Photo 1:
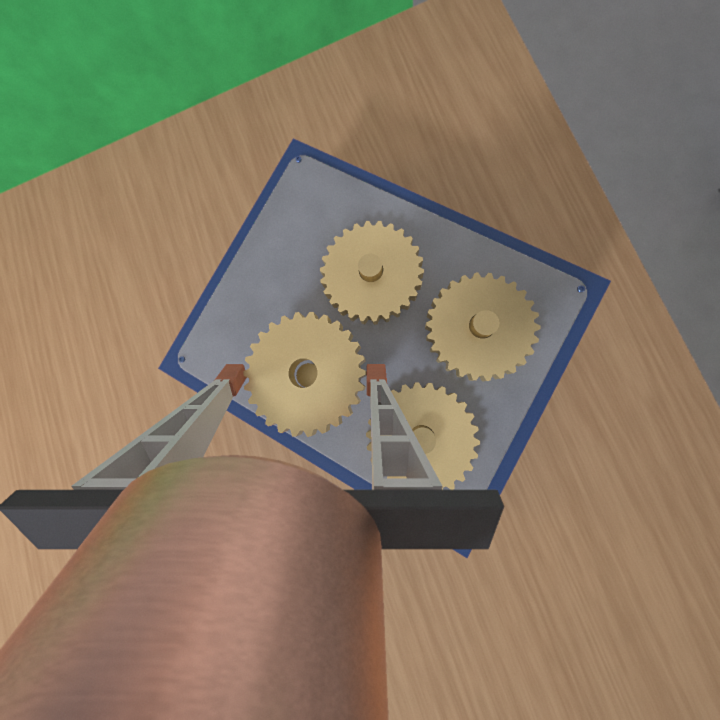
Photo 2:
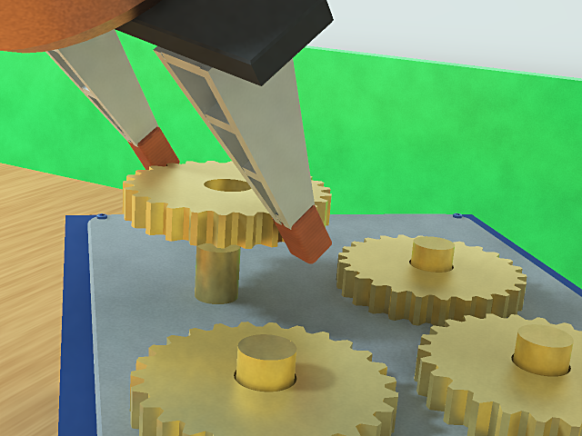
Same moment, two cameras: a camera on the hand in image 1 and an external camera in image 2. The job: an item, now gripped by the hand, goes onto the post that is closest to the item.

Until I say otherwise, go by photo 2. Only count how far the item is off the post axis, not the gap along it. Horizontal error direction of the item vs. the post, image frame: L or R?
R
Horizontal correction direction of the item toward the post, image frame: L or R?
L
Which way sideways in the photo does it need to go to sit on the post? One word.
left
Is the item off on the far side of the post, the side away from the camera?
No
